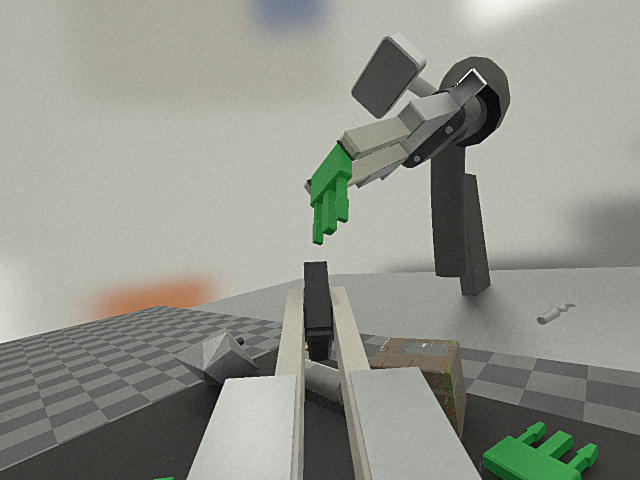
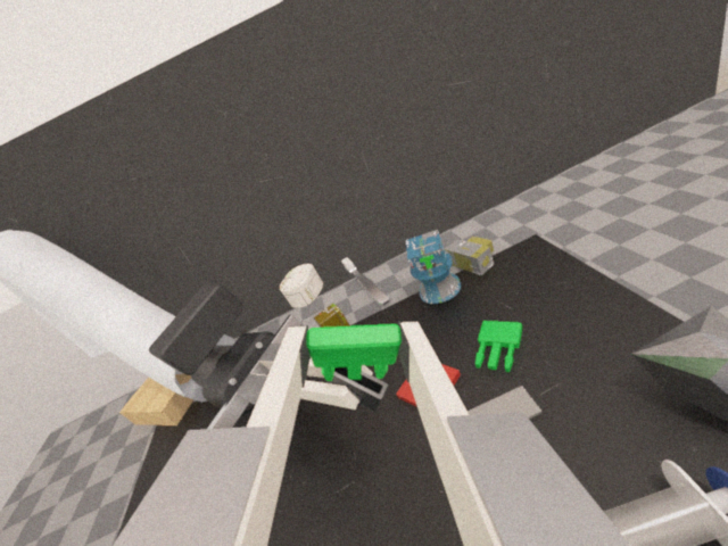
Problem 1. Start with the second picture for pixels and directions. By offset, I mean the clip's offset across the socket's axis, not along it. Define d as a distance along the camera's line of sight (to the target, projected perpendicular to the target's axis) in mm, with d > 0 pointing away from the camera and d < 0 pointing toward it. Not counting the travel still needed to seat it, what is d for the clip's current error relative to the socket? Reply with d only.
-7.7
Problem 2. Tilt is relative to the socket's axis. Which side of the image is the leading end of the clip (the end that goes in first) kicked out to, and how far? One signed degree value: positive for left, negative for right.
-3°
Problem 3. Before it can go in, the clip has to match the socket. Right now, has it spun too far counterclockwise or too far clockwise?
counterclockwise
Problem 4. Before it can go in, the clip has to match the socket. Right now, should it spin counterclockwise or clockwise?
clockwise
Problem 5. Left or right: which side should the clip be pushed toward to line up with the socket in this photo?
right
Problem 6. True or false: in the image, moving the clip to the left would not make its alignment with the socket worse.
False
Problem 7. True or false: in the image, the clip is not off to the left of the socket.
False
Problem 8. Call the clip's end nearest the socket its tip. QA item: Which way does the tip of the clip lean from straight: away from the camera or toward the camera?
The tip leans 4° away from the camera.
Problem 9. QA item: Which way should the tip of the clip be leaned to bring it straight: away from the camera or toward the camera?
The tip should be leaned 4° toward the camera.
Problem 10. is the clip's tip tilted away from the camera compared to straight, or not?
yes
